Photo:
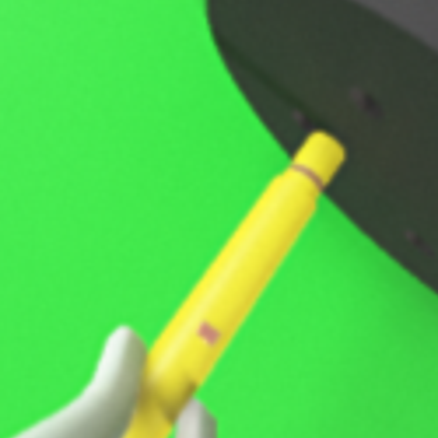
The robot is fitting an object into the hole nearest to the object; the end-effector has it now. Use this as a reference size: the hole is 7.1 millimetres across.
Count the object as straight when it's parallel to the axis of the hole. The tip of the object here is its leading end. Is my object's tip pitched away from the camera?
Yes.
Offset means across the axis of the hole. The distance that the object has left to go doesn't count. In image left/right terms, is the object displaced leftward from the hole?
No
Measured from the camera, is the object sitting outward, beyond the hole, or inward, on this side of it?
Inward
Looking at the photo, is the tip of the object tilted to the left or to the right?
To the left.
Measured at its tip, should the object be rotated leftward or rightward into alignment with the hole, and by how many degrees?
Rightward, 7.8°
